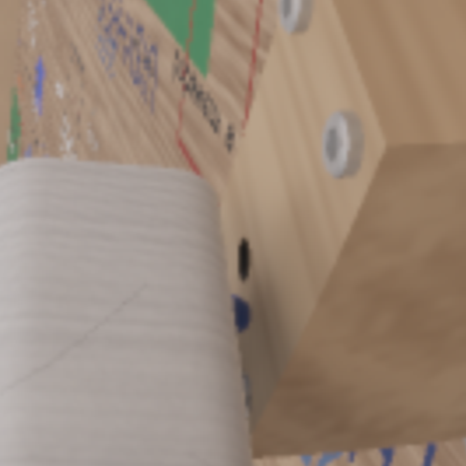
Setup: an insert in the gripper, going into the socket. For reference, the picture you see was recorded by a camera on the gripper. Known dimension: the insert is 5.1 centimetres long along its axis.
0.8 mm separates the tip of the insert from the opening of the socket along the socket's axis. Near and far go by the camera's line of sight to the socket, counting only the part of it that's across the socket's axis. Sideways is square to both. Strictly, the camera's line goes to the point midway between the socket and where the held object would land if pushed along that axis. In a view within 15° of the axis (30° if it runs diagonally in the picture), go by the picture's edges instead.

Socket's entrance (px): (243, 259)
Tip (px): (244, 315)
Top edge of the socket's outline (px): (243, 236)
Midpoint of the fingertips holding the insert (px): (84, 270)
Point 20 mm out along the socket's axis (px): (65, 256)
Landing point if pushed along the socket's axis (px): (251, 315)
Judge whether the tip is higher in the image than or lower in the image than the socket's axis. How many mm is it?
6.5 mm lower
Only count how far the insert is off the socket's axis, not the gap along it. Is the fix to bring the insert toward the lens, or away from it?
Away from the lens, 3.3 mm.
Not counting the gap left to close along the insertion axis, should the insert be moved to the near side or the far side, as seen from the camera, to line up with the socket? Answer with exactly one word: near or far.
far
